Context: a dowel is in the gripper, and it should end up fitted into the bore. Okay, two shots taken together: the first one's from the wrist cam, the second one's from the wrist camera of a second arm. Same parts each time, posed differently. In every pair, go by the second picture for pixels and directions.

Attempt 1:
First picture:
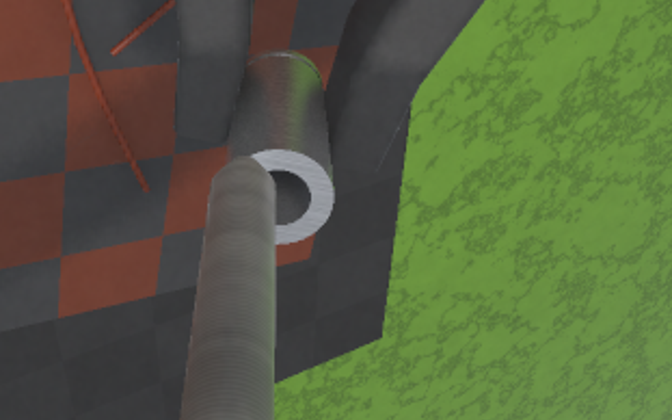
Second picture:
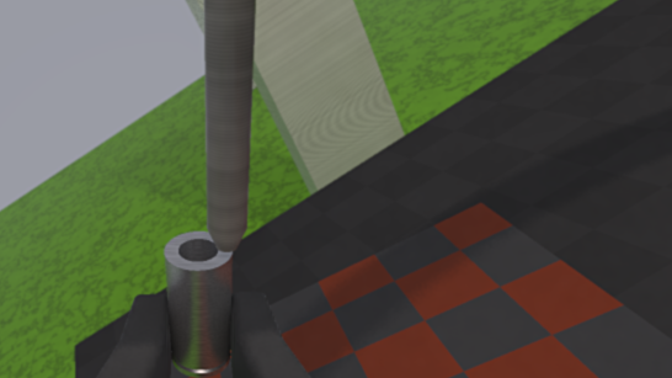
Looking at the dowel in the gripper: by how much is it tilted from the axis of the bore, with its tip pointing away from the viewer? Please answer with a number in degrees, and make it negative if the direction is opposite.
0
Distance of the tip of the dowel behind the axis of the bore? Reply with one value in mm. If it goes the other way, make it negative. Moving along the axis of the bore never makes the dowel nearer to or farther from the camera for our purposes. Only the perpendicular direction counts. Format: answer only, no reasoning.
-6.9
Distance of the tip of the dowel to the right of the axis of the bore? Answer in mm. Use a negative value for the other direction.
6.7
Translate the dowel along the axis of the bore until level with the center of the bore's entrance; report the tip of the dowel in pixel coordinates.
(226, 266)

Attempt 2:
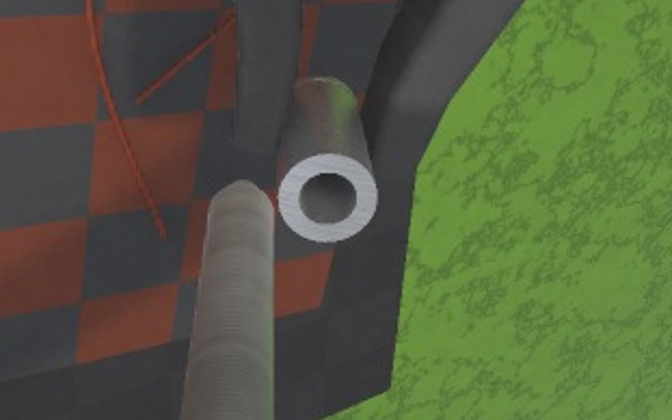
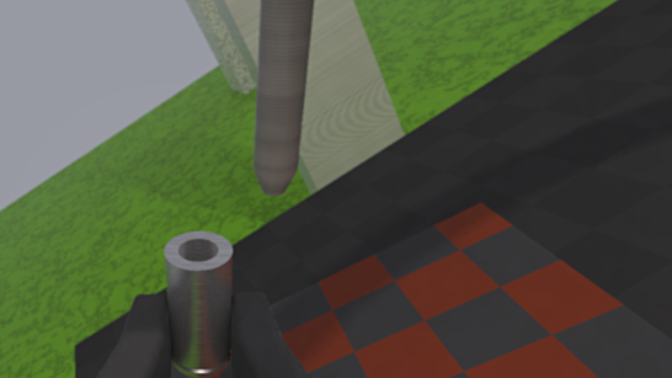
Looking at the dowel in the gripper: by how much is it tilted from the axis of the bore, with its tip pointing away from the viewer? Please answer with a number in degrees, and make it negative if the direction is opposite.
0
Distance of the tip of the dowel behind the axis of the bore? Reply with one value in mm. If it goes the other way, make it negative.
-7.4
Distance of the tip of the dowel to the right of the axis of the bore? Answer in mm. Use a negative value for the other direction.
16.6
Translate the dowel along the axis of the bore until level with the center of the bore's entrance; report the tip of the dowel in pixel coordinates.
(267, 269)

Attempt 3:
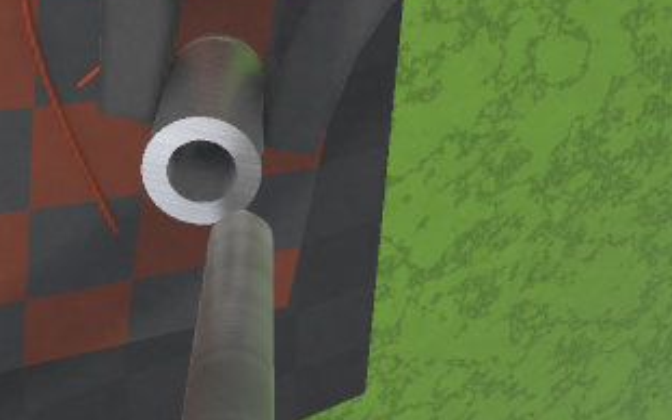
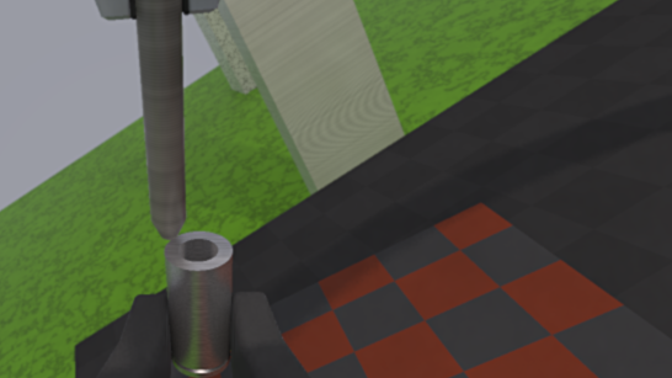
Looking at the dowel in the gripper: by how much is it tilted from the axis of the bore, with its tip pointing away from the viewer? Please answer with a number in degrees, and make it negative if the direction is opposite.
5
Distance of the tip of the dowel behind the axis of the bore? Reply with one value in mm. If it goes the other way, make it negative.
7.1
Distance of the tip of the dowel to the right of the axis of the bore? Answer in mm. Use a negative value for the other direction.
-7.1
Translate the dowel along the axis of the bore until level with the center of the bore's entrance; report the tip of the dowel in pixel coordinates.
(169, 235)

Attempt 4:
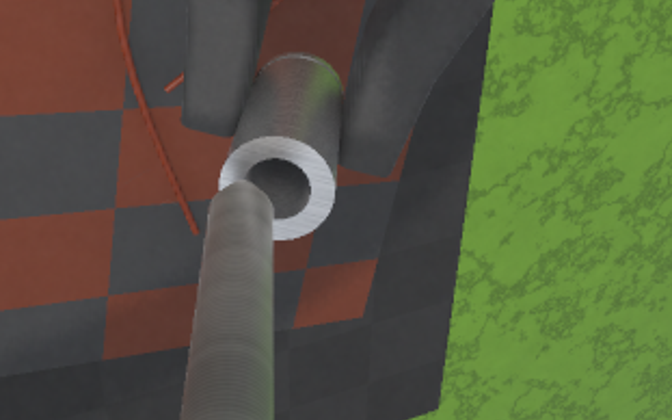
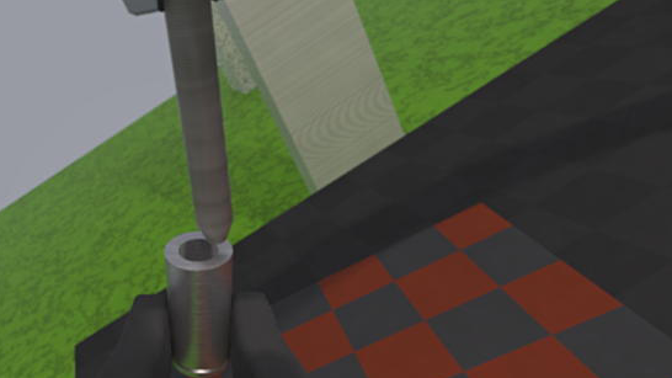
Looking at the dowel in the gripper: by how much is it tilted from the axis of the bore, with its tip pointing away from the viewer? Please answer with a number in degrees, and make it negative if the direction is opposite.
1
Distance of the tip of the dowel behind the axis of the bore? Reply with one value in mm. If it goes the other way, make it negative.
0.9
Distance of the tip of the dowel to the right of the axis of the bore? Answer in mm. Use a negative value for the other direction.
4.6
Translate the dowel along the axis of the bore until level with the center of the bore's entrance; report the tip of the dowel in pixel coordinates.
(216, 247)

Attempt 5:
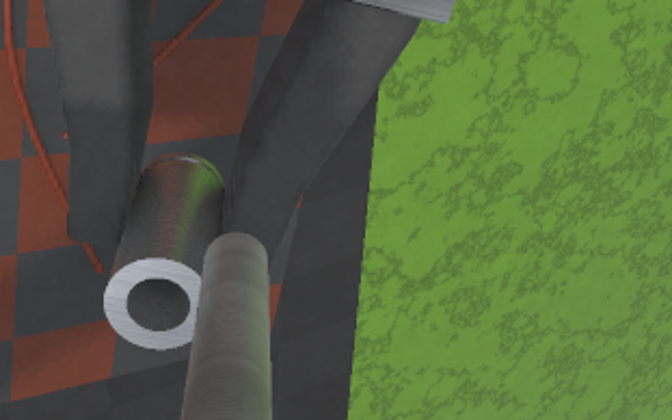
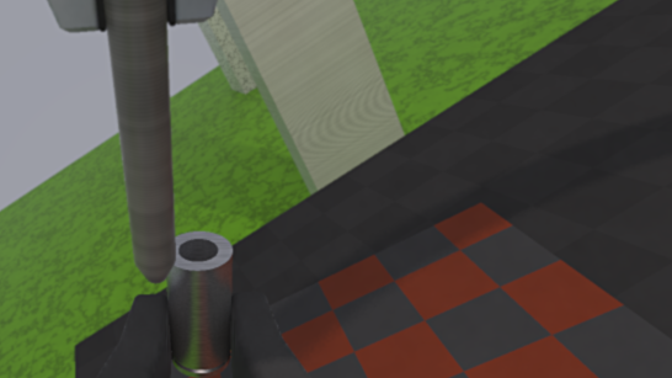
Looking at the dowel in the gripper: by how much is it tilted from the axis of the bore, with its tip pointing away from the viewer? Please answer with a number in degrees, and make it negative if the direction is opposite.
9
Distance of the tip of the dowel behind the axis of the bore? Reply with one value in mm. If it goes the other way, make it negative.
-15.0
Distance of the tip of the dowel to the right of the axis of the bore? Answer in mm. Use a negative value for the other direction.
-10.0
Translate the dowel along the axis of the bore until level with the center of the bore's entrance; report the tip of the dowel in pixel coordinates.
(157, 290)
